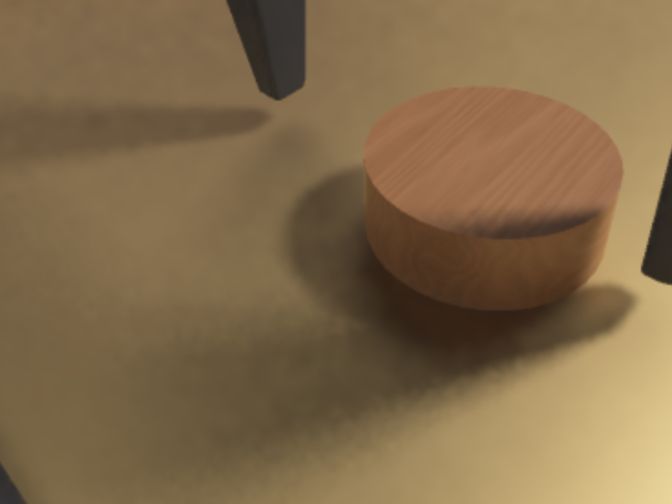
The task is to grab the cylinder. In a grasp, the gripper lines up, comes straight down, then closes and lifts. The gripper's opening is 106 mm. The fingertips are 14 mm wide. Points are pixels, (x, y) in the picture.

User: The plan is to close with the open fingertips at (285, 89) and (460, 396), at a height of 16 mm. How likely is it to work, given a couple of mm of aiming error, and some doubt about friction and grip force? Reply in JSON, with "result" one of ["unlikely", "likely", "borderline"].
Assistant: {"result": "unlikely"}
